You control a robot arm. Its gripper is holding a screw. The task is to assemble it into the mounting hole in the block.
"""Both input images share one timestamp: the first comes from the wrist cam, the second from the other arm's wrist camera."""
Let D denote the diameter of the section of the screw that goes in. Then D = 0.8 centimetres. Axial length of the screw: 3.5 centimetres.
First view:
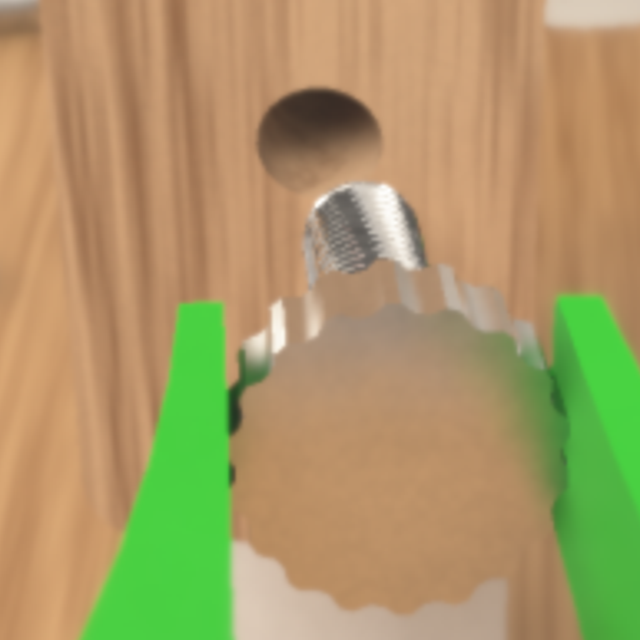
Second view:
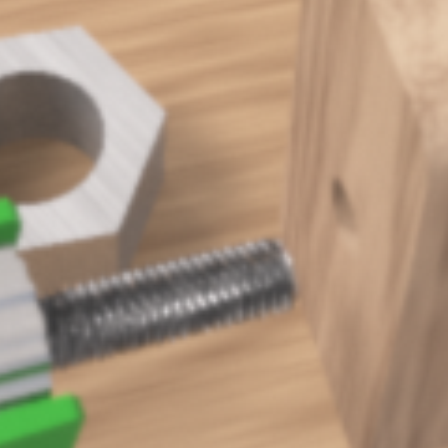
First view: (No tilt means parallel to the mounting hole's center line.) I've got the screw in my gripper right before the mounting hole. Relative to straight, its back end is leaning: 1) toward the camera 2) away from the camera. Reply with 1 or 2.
1
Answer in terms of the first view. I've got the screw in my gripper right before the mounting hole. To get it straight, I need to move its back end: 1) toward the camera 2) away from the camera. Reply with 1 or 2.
2
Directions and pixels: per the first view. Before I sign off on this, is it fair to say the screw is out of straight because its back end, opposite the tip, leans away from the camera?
No
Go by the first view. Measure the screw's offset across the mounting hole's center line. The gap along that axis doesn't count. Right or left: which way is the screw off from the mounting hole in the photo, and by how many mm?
Right, 3.3 mm
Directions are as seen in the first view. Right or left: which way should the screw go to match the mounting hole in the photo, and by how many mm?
Left, 3.3 mm
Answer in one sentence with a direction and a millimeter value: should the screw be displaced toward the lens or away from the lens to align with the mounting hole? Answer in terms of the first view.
It should be displaced 2.2 mm toward the lens.
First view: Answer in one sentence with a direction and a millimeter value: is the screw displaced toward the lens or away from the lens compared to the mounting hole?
It is displaced 2.2 mm away from the lens.
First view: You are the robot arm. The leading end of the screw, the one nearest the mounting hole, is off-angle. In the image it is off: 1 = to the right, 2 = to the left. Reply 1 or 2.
2
